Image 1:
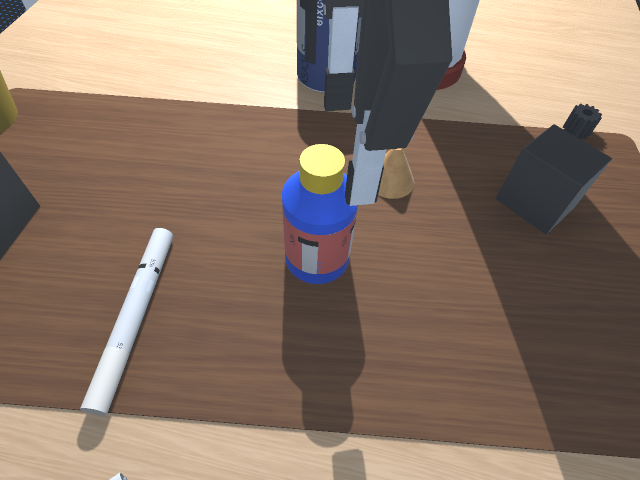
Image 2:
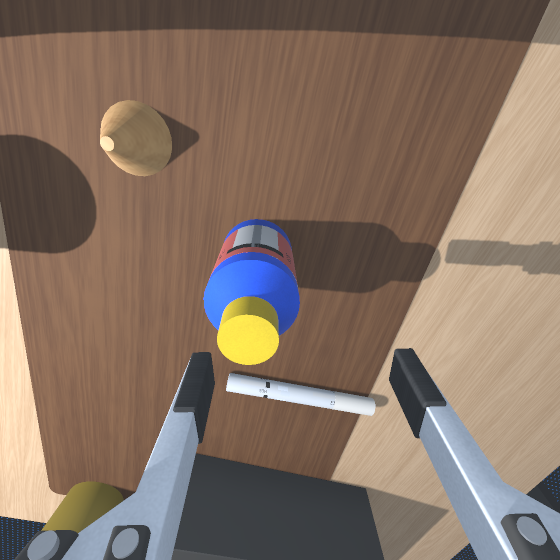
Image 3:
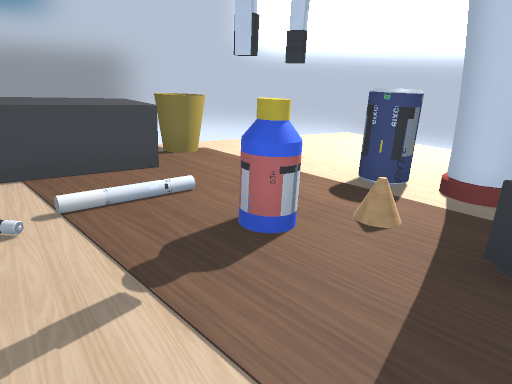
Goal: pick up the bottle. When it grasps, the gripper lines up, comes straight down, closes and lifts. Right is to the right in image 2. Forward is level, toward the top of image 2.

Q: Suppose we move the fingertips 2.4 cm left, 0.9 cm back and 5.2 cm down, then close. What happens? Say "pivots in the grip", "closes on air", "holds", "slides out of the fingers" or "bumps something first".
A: holds
